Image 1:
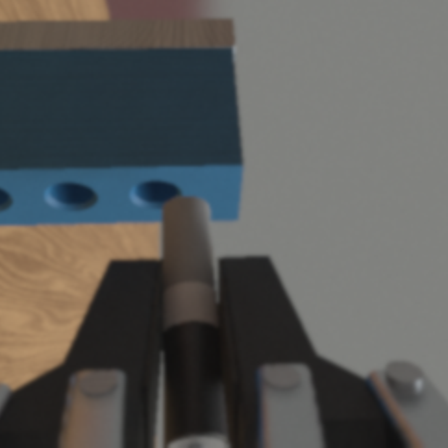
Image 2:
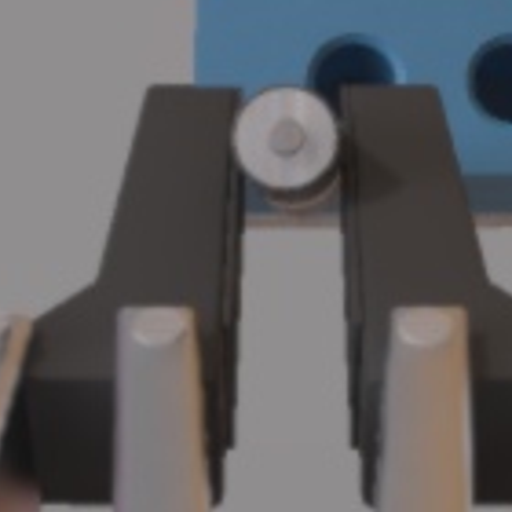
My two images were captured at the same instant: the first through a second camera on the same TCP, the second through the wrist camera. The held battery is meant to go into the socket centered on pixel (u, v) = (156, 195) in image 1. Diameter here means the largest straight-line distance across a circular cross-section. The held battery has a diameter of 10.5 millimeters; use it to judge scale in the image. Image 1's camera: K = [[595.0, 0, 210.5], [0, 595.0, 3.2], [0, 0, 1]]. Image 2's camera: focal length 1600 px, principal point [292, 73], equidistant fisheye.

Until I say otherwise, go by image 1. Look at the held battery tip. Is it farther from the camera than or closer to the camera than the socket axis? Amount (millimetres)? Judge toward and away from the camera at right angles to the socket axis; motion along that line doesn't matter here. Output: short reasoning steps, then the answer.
Image 1: tip at [185, 209], socket at [156, 195]
Image 2: tip at [299, 174], socket at [356, 81]
Let g be the gap along the axis, d the offset away from image 1's camera, and s the offset to the right in image 1
s ≈ 6.9 mm
In image 1 it looks 2.8 mm out along the axis: 0.86 g + 0.52 d - 0.01 s = 2.8
In image 2 it looks -12.3 mm out along the axis: 0.22 g + 0.97 d - 0.14 s = -12.3
Solving: g = 12.1 mm, d = -14.4 mm
Final answer: 14.4 mm closer
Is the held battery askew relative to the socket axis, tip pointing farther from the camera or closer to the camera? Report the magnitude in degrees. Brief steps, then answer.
Tip at [185, 209]
30 mm back along its center line: [191, 355]
If it were straight, that would be at [186, 360]
The difference has a component of 5.0 px closer to the camera
At about 2.01 px/mm, that's 5.0 / 2.01 = 2.5 mm
Its back end leans asin(2.5 / 30) = 5° that way, so its tip points farther from the camera
Final answer: 5° farther
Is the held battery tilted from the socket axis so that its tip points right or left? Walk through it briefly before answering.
Tip at [185, 209]
30 mm back along its center line: [191, 355]
If it were straight, that would be at [186, 360]
The difference has a component of 5.2 px right
At about 5.55 px/mm, that's 5.2 / 5.55 = 0.9 mm
Its back end leans asin(0.9 / 30) = 2° that way, so its tip points left
Final answer: Left
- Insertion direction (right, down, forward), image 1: [-0.04, -0.66, 0.75]
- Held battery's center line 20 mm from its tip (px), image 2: [294, 159]
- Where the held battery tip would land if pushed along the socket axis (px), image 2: [299, 188]
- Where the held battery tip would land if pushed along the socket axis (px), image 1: [185, 161]
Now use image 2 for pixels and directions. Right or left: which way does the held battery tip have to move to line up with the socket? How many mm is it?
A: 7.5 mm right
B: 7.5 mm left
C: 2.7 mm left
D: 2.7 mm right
A
